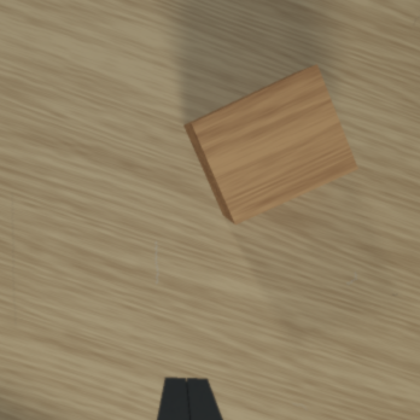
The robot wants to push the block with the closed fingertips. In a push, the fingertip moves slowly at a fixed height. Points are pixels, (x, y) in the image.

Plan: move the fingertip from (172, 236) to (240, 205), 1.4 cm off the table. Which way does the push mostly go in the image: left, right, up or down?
right

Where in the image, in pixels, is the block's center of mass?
(266, 145)

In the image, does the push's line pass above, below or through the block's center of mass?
Below it

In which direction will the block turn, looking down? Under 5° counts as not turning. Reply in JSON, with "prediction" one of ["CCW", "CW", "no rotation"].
{"prediction": "CCW"}
